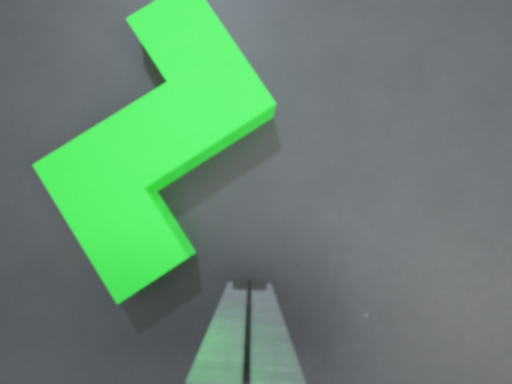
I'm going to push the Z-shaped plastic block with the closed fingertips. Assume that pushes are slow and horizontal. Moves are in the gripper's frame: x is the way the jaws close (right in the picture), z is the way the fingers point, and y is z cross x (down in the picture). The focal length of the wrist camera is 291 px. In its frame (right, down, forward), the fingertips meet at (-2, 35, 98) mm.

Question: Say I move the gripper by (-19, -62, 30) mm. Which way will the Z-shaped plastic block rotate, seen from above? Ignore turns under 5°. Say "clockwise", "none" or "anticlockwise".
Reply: anticlockwise
